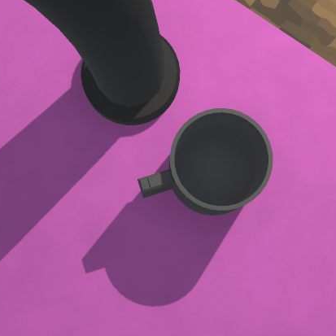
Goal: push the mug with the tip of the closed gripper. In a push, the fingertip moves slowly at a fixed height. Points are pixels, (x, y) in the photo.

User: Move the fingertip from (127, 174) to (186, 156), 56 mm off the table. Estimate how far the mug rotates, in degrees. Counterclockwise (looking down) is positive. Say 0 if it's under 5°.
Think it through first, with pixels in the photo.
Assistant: In the photo, it goes mostly right.
The center of mass is at (209, 168).
The push's line passes above the center of mass.
Pushing right, above the center of mass, turns it clockwise.
Answer: -6
